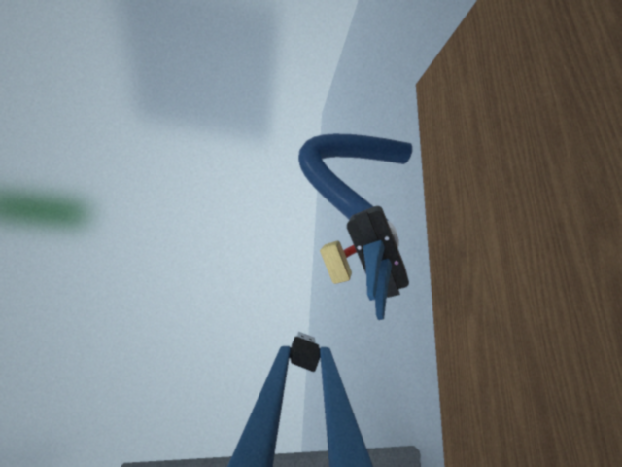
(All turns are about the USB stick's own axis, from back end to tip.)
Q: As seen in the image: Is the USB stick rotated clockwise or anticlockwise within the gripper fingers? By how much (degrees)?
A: 19.1° clockwise
